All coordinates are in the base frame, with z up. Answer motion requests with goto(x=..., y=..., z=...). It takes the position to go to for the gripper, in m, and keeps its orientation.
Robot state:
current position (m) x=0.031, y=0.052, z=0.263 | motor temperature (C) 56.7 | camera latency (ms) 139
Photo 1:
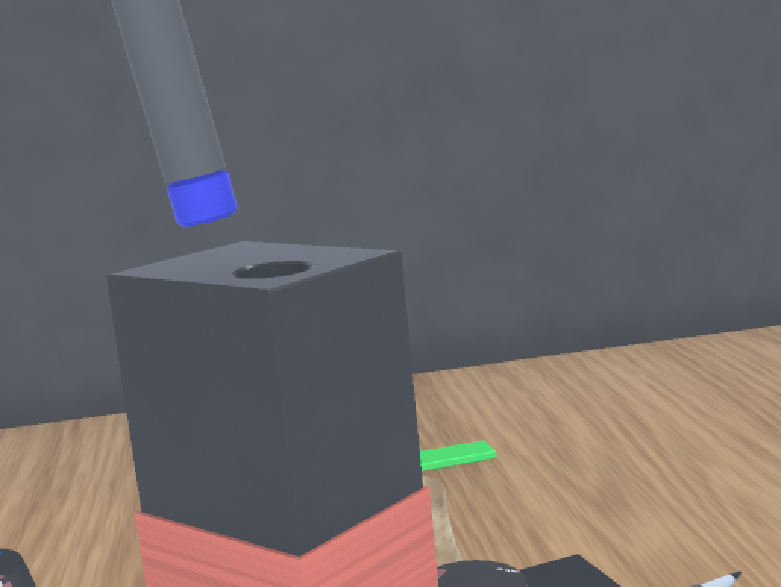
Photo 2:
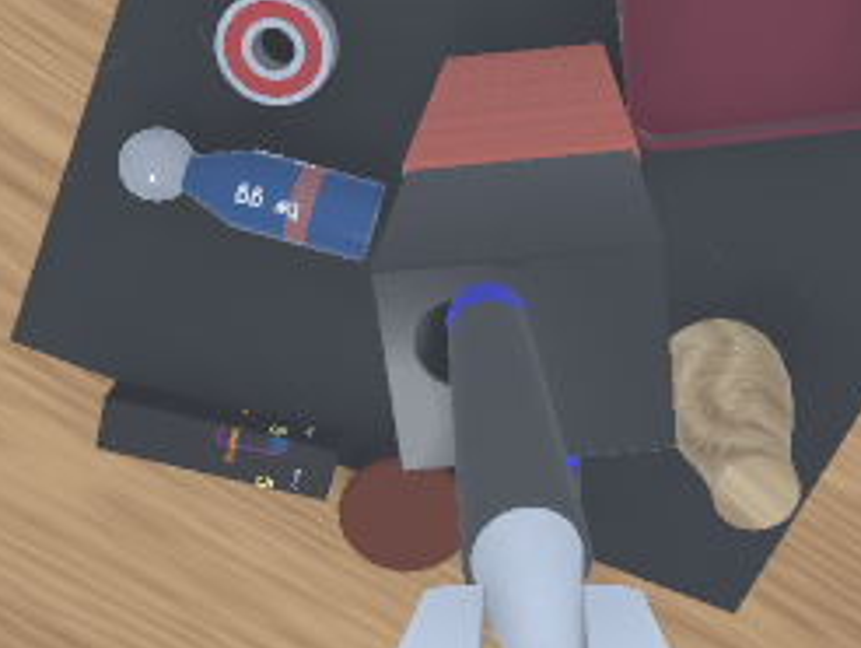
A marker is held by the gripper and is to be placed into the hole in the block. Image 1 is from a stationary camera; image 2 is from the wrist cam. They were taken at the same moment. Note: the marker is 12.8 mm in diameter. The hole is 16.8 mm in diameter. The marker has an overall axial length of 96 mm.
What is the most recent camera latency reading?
139 ms
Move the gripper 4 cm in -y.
goto(x=0.031, y=0.012, z=0.263)
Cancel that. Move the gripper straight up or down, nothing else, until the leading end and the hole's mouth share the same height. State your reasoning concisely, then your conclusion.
Now at x=0.031, y=0.052, z=0.263
Move by x=0.000, y=0.000, z=-0.012
x: 0.031 + 0.000 = 0.031
y: 0.052 + 0.000 = 0.052
z: 0.263 - 0.012 = 0.251
Answer: goto(x=0.031, y=0.052, z=0.251)
